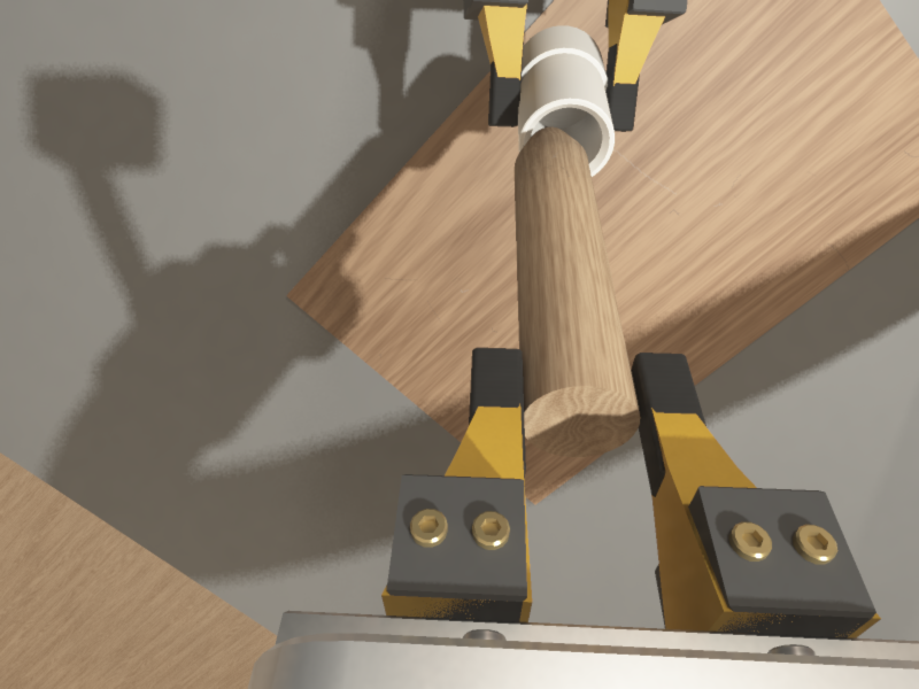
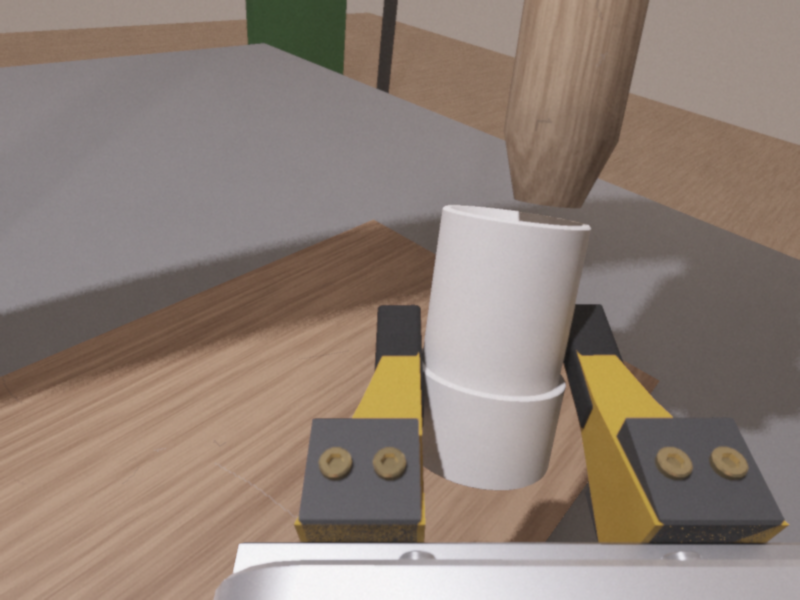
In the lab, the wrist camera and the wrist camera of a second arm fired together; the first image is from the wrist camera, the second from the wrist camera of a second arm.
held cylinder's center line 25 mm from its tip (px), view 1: (553, 191)
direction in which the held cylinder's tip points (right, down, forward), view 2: [-0.11, 0.95, 0.29]
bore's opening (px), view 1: (566, 145)
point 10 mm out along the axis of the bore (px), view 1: (568, 162)
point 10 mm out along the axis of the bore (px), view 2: (524, 164)
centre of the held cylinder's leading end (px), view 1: (548, 147)
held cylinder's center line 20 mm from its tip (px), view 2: (567, 95)
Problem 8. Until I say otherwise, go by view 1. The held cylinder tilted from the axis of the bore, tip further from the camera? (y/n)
yes
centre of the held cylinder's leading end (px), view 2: (546, 203)
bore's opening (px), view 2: (515, 215)
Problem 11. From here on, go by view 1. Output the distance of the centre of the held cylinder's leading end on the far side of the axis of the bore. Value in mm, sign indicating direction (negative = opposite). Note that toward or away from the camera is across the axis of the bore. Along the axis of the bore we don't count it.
-2.0
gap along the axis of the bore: 3.2 mm
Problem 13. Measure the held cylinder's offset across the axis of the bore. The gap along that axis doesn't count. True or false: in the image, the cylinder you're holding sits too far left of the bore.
True
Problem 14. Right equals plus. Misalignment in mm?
-5.3 mm
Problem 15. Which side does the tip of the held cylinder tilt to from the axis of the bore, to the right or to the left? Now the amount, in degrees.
left, 1°
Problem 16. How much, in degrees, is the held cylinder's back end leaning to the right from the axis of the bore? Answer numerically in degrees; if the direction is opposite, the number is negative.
+1
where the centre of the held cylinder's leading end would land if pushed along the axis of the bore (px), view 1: (548, 142)
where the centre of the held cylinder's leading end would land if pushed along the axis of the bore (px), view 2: (543, 219)
